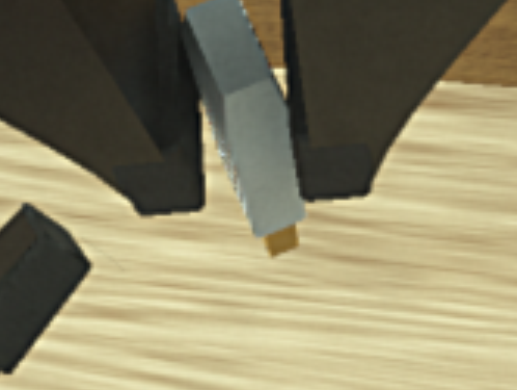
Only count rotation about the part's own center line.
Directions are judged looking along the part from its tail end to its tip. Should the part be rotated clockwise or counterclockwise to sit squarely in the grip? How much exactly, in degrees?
Clockwise, 19°
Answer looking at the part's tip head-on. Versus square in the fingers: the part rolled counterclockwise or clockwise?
Clockwise
